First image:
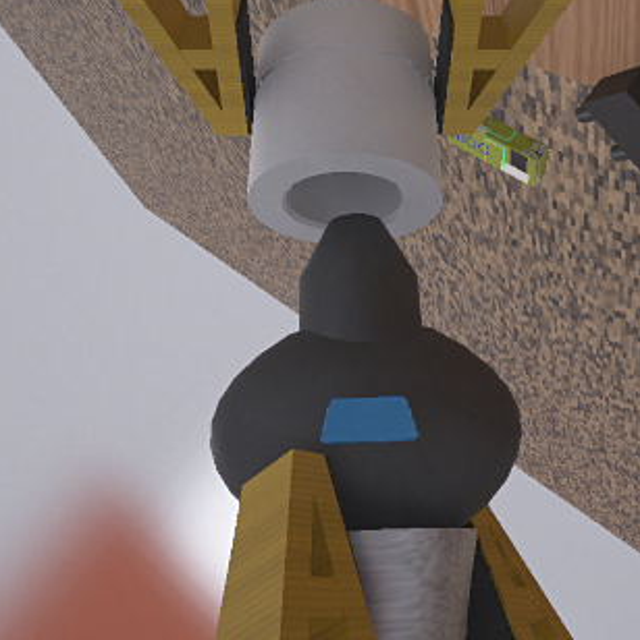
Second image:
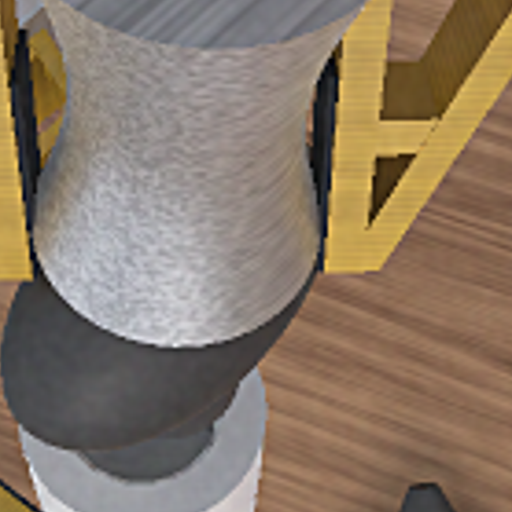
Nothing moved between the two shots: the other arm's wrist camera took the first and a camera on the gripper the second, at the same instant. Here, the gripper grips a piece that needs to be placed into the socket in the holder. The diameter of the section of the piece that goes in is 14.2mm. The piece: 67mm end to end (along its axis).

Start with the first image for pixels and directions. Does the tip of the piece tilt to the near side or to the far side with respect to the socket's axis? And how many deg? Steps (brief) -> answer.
Tip at [355, 225]
30 mm back along its center line: [369, 490]
If it were straight, that would be at [357, 488]
The difference has a component of 1.7 px to the far side
At about 1.43 px/mm, that's 1.7 / 1.43 = 1.2 mm
Its back end leans asin(1.2 / 30) = 2° that way, so its tip points to the near side
=> 2° to the near side
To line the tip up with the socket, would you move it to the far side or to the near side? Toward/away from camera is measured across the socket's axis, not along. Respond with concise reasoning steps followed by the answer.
The first image: tip at [355, 225], socket at [344, 203]
The second image: tip at [160, 398], socket at [142, 408]
Let g be the gap along the axis, d the offset away from the first image's camera, and s the offset to the right in the first image
s ≈ 1.3 mm
In the first image it looks 2.7 mm out along the axis: 0.88 g + 0.47 d = 2.7
In the second image it looks 0.8 mm out along the axis: 0.38 g - 0.67 d + 0.64 s = 0.8
Solving: g = 2.3 mm, d = 1.4 mm
=> near side
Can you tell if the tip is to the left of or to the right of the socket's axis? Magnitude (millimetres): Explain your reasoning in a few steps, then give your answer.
Tip at [355, 225], socket at [344, 203]
Gap along the axis ≈ 2.3 mm
Pushed straight in, it lands at [354, 208]
Its miss has a component of 10.0 px right
Scale that way ≈ 8.01 px/mm
Offset = 10.0 / 8.01 = 1.2 mm
=> 1.2 mm right
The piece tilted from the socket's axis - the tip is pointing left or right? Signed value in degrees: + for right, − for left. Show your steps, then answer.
Tip at [355, 225]
30 mm back along its center line: [369, 490]
If it were straight, that would be at [357, 488]
The difference has a component of 12.1 px right
At about 9.72 px/mm, that's 12.1 / 9.72 = 1.2 mm
Its back end leans asin(1.2 / 30) = 2° that way, so its tip points left
=> -2
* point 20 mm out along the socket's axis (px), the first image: [344, 364]
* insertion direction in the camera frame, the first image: [0.00, -0.84, 0.54]
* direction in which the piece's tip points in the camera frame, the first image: [-0.04, -0.86, 0.51]
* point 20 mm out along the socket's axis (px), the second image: [134, 318]
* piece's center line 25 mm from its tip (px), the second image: [171, 275]
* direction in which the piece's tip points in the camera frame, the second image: [-0.06, 0.47, 0.88]
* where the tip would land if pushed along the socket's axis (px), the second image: [161, 407]
